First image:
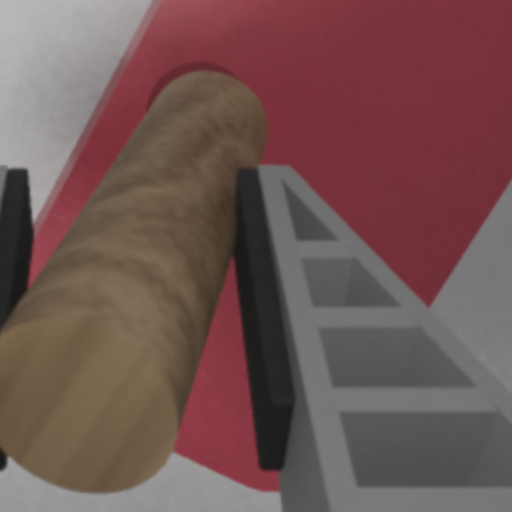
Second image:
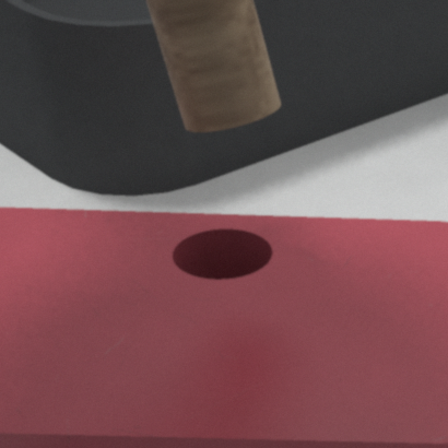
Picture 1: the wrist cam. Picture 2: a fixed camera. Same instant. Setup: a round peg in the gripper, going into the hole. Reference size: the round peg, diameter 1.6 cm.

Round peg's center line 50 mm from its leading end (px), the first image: (108, 338)
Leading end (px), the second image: (233, 115)
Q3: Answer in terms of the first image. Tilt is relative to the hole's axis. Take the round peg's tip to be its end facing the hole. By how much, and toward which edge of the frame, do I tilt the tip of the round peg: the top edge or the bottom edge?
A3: 7.9° toward the bottom edge
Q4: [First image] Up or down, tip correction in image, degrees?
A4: Down 7.9°
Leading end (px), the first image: (208, 127)
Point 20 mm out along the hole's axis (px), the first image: (208, 145)
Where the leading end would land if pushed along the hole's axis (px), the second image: (241, 247)
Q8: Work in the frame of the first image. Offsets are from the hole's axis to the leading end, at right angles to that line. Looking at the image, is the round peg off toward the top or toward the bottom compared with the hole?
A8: It's off toward the top of the image.
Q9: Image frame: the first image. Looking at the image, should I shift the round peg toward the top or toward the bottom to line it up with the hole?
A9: Shift it toward the bottom of the image.
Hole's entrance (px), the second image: (222, 253)
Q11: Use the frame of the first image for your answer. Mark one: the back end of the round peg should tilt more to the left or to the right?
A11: right
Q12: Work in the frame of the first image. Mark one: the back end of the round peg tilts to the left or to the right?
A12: left
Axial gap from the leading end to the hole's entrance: 25.0 mm
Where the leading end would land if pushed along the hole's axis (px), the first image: (196, 91)
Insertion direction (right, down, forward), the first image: [0.00, -0.22, 0.98]
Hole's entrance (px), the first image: (198, 113)
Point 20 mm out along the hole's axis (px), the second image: (214, 148)
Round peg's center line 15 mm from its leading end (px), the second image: (206, 23)
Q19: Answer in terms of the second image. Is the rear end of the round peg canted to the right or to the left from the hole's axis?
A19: Left
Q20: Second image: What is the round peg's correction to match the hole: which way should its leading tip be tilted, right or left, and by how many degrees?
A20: Left, 12.0 degrees
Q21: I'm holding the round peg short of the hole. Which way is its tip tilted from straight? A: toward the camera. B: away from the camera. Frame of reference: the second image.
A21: A
